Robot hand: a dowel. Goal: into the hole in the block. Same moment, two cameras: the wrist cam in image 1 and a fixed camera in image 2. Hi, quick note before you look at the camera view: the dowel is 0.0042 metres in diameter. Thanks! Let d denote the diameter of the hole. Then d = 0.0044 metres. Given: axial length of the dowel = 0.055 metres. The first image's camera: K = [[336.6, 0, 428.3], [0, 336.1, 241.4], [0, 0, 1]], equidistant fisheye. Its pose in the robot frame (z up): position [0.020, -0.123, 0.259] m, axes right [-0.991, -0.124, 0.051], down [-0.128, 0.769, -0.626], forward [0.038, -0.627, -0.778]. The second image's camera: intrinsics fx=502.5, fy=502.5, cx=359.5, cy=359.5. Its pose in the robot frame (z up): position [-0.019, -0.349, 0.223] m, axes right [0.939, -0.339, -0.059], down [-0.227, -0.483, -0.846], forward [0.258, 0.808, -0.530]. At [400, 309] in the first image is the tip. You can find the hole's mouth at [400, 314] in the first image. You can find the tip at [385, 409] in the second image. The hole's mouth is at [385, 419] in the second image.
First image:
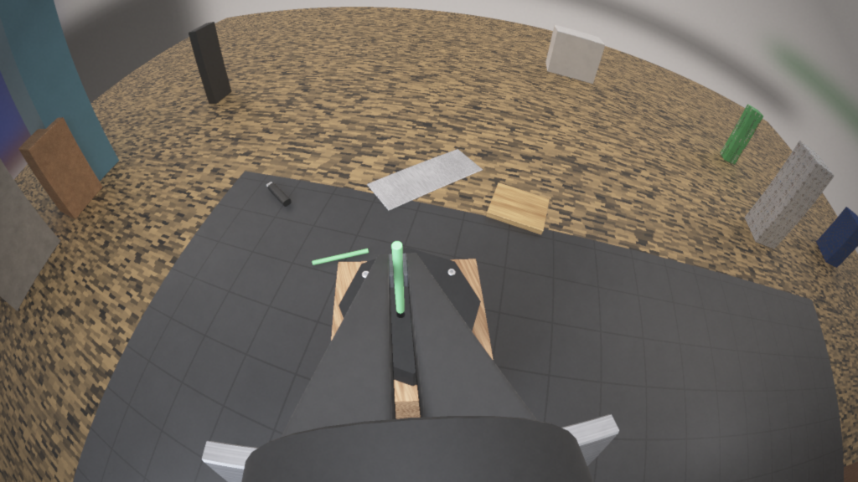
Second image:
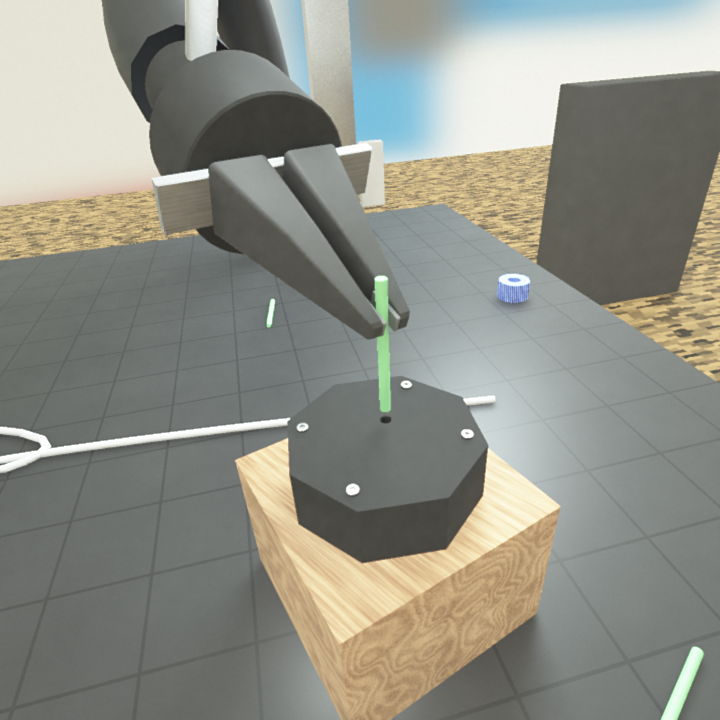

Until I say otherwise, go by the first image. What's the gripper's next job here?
It's lined up and straight, so push it straight in.
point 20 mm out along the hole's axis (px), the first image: [399, 295]
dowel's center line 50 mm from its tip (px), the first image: [397, 252]
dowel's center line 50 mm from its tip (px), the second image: [381, 292]
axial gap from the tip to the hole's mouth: 5.0 mm
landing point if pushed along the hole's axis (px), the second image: [385, 419]
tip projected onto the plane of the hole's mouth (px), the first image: [400, 314]
